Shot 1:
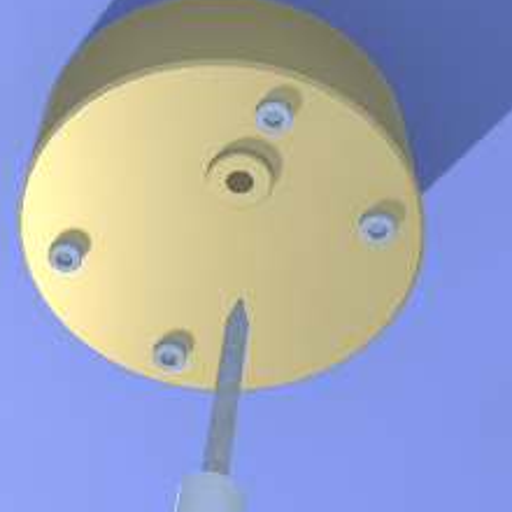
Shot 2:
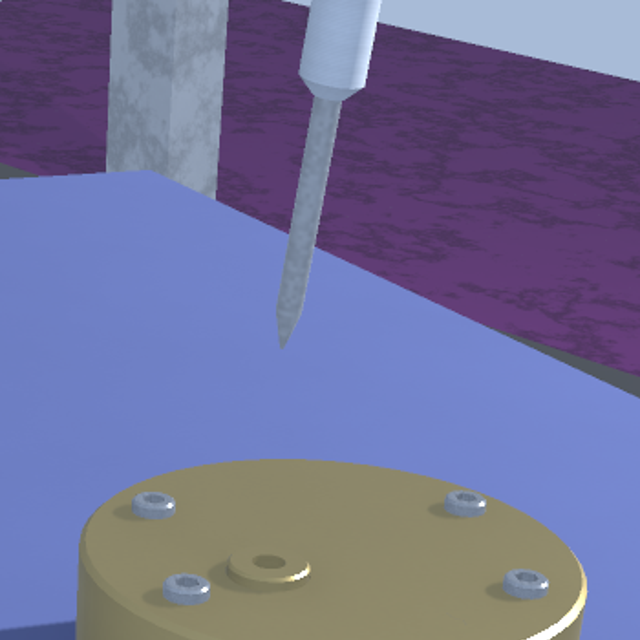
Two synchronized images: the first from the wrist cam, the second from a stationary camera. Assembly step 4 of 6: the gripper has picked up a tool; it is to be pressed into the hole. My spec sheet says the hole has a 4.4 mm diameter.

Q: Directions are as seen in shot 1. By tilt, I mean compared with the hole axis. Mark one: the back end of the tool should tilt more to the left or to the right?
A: right
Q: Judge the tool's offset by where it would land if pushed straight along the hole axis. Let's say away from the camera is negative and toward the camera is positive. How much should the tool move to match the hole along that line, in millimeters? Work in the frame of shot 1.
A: -1.3 mm
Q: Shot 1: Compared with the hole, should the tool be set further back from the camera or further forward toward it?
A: Further back
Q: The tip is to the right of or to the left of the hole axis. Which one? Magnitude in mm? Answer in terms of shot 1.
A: Right, 0.1 mm
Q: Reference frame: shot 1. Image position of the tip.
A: [240, 299]
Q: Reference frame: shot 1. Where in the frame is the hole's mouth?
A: [239, 182]
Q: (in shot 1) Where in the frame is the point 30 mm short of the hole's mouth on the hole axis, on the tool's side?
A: [240, 316]
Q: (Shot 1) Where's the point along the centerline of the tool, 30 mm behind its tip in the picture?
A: [213, 484]
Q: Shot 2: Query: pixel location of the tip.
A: [281, 348]
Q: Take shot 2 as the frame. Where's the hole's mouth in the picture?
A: [268, 561]
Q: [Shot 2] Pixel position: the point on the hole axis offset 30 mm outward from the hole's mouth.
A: [288, 330]
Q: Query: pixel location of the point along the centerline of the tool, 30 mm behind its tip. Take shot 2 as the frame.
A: [329, 93]
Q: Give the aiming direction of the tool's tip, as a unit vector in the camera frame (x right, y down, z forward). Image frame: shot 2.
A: [-0.17, 0.85, 0.50]
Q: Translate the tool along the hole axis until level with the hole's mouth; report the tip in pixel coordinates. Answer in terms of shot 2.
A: [263, 564]
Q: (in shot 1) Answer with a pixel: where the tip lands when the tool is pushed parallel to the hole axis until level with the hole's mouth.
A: [240, 175]
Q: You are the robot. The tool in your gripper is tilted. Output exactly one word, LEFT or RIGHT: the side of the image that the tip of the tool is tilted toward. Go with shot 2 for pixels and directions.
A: LEFT
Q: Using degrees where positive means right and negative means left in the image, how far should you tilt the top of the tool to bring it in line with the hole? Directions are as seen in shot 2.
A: -5.5°
